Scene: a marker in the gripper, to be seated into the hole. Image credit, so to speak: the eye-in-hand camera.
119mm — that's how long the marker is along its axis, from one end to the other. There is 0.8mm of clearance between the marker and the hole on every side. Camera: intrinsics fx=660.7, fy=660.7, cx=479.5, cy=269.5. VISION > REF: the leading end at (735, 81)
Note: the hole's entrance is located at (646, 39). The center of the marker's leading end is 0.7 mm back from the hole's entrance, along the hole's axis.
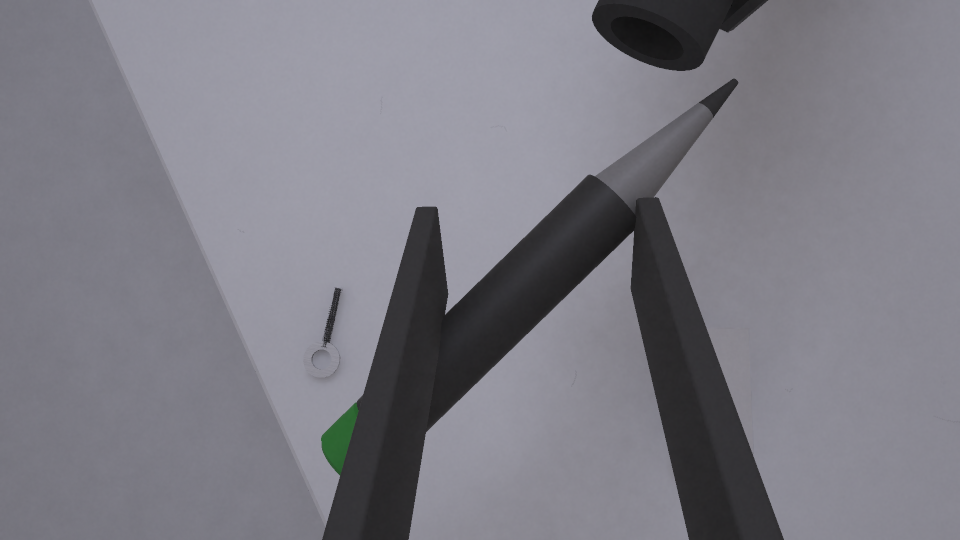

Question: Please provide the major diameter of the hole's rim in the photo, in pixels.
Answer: 78

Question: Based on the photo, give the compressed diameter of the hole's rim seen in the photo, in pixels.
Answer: 32

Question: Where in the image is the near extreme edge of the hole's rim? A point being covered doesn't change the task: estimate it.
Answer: (651, 22)

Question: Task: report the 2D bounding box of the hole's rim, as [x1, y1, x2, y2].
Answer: [610, 16, 683, 60]

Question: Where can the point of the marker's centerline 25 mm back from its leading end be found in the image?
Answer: (651, 163)

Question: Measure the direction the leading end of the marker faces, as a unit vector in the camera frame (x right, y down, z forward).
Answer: [0.71, -0.70, -0.03]

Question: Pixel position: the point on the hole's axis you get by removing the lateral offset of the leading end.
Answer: (644, 42)

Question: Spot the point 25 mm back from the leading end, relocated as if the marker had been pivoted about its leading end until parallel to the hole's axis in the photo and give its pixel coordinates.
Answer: (683, 185)

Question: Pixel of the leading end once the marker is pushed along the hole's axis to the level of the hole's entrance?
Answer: (737, 78)

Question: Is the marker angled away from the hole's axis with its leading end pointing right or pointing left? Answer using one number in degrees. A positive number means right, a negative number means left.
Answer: 19

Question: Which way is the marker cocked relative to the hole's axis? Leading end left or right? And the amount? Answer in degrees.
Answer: 19° right
